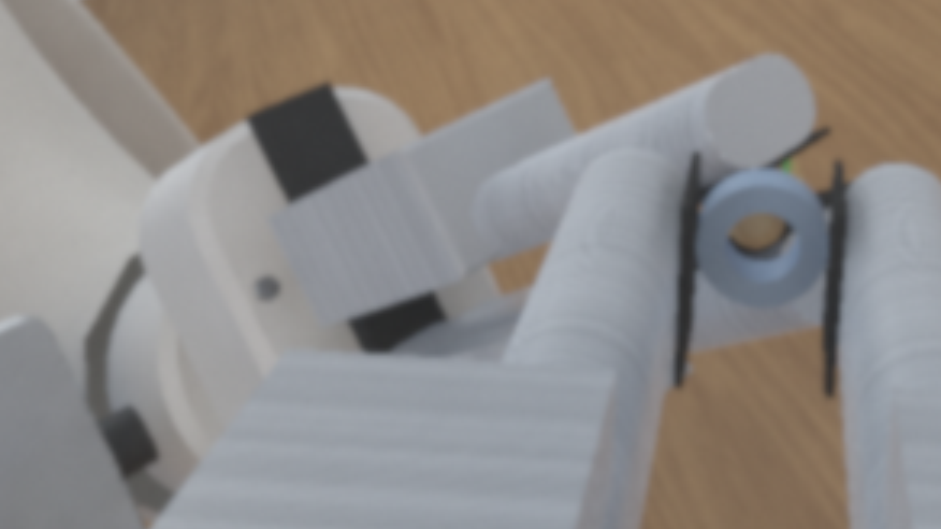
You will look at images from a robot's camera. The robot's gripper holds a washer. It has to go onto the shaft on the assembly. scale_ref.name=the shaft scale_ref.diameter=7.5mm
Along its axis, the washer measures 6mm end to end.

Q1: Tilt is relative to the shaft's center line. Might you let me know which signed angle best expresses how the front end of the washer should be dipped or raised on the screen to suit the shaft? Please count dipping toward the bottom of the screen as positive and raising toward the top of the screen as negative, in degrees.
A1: +13°
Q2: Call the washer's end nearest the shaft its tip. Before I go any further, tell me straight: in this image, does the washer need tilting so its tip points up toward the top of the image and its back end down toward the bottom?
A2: No
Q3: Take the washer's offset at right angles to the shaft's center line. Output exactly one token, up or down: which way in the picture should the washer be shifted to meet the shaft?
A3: down
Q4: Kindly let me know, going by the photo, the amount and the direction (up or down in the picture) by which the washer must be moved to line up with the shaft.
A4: Down, 1 mm
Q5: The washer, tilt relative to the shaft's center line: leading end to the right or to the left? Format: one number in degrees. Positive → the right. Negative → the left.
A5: -1
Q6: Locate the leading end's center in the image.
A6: [762, 228]
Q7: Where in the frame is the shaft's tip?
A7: [755, 221]
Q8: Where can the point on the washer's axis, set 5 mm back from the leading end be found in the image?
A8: [762, 245]
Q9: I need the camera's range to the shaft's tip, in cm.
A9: 17.7 cm
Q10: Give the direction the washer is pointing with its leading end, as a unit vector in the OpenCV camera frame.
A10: [0.00, -0.27, 0.96]
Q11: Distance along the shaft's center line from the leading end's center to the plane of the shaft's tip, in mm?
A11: Unclear from nearly end-on: probably 8 to 27 mm. A look from the side would help.
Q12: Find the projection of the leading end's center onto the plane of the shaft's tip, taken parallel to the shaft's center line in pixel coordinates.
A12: [763, 213]
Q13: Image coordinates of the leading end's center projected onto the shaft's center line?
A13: [754, 236]
